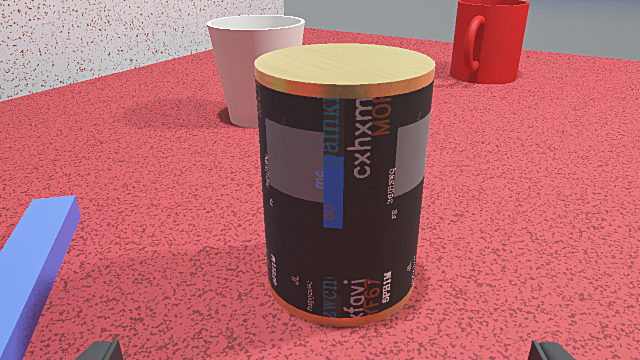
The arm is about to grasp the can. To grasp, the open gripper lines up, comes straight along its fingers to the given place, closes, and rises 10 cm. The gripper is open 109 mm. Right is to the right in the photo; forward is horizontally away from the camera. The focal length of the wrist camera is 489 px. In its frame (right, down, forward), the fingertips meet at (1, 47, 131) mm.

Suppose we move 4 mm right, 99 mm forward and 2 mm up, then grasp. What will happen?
It's held firmly, and lifts cleanly.

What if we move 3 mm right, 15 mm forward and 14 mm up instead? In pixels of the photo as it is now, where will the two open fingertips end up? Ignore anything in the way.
(144, 277) and (528, 277)

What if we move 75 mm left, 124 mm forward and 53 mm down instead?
(86, 253) and (285, 253)
